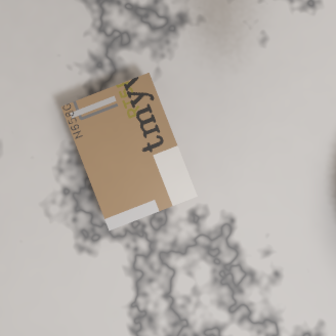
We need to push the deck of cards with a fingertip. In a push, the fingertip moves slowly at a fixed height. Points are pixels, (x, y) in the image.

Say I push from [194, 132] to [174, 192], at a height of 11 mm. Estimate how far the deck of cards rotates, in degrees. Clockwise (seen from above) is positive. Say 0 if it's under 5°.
20
